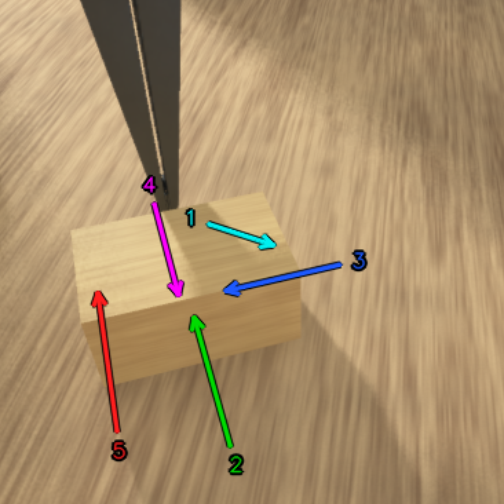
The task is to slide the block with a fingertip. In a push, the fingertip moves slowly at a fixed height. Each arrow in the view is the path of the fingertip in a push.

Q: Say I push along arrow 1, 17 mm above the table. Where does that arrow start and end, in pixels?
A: From [209, 224] to [272, 245]

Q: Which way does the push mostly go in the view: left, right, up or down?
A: right

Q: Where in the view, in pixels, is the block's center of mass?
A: [187, 284]

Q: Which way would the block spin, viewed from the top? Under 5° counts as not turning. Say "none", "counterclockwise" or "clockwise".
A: clockwise
